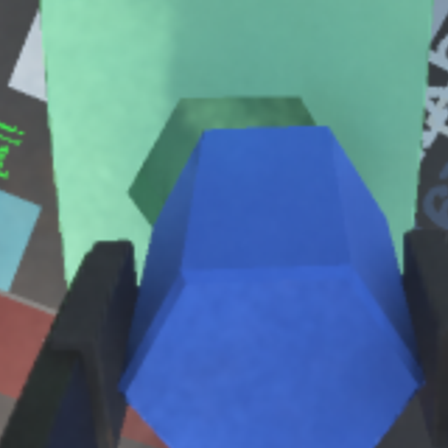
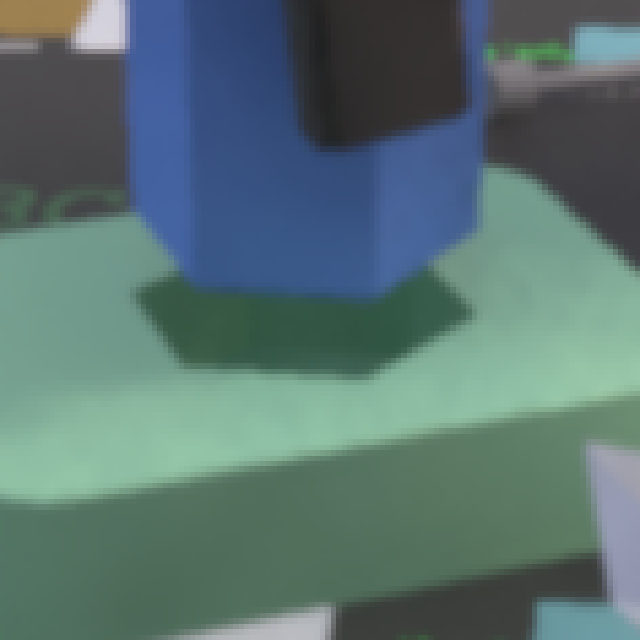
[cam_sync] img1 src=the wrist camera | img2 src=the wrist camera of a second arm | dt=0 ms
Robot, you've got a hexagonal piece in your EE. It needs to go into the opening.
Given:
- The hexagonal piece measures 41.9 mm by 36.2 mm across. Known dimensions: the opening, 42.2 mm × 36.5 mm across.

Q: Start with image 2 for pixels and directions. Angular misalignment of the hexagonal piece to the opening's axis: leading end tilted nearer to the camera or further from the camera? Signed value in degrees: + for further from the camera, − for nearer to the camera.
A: 3
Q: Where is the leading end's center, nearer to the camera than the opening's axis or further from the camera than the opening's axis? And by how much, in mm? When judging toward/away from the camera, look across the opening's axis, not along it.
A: 5 mm further
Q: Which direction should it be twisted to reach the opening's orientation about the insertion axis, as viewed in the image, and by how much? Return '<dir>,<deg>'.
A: clockwise,3
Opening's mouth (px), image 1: (240, 190)
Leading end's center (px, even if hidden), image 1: (269, 219)
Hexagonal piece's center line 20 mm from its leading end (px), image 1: (270, 276)
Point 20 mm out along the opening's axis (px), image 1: (244, 242)
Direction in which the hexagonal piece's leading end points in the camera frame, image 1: [-0.03, -0.52, 0.86]
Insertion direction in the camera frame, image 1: [-0.08, -0.52, 0.85]
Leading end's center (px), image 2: (305, 227)
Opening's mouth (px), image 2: (302, 304)
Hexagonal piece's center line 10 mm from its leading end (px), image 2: (305, 152)
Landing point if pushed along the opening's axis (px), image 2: (306, 284)
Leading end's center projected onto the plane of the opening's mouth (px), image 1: (267, 200)
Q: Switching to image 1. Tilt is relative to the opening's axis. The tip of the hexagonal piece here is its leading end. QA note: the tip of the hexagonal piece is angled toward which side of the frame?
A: Right
